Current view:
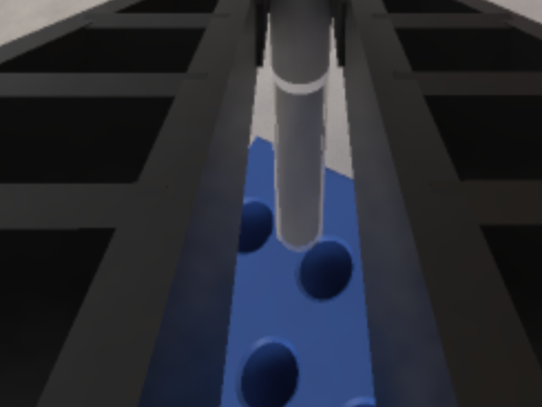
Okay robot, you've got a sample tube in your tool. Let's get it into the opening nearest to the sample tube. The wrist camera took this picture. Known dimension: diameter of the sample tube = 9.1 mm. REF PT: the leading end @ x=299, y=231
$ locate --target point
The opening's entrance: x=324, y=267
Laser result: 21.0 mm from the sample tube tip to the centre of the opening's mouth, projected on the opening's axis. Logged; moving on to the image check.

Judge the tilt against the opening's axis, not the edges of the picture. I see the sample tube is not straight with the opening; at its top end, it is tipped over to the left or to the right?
It is tipped to the right.
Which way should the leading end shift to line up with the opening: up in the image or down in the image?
up
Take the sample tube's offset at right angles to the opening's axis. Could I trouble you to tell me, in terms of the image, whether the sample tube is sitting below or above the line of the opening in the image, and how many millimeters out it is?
Below, 1.6 mm
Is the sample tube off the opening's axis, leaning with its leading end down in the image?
yes
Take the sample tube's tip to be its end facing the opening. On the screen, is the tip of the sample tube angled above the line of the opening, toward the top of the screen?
No
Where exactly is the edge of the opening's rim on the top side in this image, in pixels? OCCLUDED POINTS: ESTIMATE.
x=324, y=239
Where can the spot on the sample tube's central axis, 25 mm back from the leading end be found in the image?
x=299, y=153
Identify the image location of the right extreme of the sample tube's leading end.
x=319, y=231
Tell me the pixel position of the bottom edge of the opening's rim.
x=324, y=297
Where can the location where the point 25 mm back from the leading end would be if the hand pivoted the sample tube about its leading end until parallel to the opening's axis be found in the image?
x=254, y=166
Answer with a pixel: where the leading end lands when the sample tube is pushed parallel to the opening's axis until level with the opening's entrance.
x=329, y=274
